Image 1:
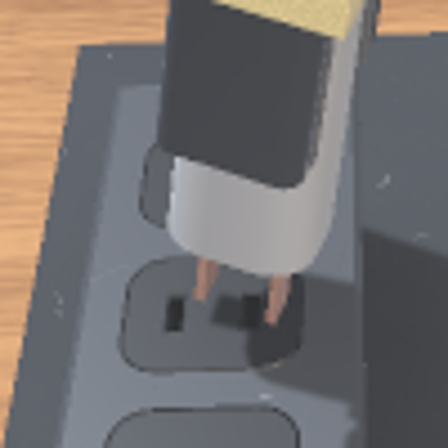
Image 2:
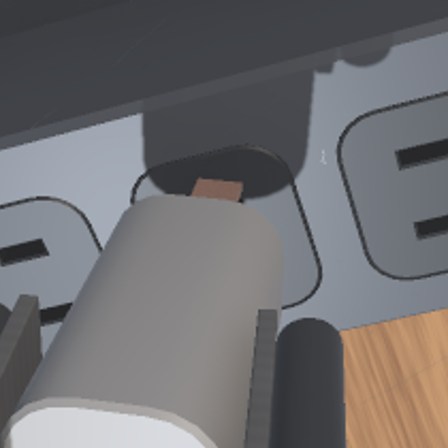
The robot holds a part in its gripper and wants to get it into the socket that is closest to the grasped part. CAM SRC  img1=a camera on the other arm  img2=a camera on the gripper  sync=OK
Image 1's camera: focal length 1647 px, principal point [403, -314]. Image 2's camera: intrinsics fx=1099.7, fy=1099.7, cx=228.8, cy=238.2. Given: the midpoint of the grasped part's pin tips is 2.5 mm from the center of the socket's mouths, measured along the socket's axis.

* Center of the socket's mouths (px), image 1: [213, 311]
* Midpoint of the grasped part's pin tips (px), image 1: [240, 301]
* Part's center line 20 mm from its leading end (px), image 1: [253, 204]
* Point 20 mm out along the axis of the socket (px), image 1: [206, 223]
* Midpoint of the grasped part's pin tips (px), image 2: [219, 223]
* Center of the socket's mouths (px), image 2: [228, 239]
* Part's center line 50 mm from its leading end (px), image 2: [138, 438]
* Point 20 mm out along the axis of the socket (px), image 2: [223, 323]
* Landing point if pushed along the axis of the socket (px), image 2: [220, 213]
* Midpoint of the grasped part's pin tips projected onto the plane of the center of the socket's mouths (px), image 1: [241, 311]
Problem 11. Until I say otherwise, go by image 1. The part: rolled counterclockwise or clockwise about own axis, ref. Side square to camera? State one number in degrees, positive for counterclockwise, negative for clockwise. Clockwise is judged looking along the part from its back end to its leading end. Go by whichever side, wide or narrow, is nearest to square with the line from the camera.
-16
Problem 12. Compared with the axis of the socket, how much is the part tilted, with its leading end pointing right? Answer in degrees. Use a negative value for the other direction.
-9
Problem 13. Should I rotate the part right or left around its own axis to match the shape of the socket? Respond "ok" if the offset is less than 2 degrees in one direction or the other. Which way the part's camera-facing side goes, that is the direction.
Right
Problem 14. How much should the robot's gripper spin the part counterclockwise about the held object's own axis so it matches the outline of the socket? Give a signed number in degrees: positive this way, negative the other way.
18
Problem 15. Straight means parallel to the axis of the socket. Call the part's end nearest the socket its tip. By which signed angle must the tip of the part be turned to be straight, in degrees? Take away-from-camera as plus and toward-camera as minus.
+4°
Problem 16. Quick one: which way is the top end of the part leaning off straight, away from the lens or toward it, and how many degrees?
Away from the lens, 4°
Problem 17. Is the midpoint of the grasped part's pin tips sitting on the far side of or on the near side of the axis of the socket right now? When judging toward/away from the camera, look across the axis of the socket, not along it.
Near side
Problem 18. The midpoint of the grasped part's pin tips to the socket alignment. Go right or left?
Left
